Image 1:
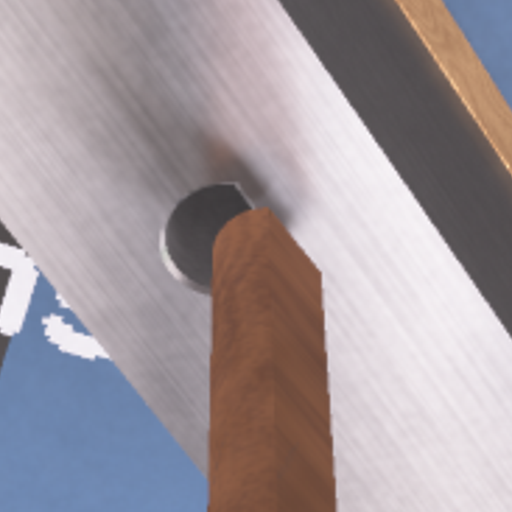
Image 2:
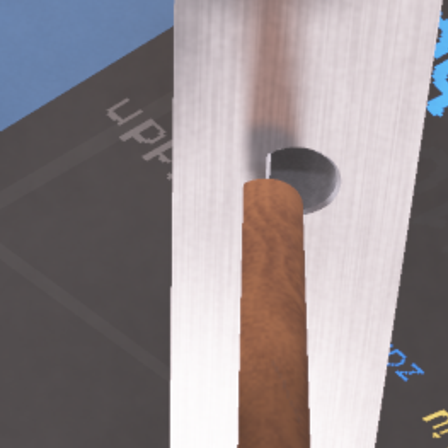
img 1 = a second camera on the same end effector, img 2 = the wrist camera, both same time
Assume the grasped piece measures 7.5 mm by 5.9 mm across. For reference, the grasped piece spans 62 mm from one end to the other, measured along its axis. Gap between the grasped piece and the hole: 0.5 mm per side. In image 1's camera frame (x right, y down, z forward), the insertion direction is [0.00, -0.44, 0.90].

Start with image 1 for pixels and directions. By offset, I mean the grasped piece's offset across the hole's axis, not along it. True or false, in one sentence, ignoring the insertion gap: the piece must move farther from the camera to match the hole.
True, it must move farther from the camera.
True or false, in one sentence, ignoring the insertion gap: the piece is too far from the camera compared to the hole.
False, it is not too far from the camera.
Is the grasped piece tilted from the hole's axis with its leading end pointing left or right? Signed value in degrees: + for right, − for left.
0.6
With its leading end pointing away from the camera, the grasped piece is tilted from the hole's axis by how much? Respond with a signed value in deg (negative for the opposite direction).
0.4
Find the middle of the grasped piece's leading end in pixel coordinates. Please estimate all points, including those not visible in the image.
x=268, y=255
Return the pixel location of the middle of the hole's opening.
x=227, y=240
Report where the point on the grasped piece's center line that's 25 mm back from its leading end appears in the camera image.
x=275, y=501
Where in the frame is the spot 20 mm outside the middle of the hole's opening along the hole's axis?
x=229, y=423
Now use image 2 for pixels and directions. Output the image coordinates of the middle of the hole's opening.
x=295, y=181
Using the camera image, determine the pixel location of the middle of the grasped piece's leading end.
x=265, y=206
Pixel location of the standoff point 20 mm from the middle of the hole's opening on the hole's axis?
x=298, y=334
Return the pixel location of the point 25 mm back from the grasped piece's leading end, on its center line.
x=264, y=417
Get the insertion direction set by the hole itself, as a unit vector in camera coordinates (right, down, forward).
[0.00, -0.56, 0.83]
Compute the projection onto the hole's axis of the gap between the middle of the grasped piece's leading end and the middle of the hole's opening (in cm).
0.41 cm
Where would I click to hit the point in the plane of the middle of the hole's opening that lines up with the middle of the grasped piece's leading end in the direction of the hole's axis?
x=265, y=178
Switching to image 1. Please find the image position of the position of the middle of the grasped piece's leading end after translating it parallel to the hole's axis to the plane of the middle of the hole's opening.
x=267, y=223
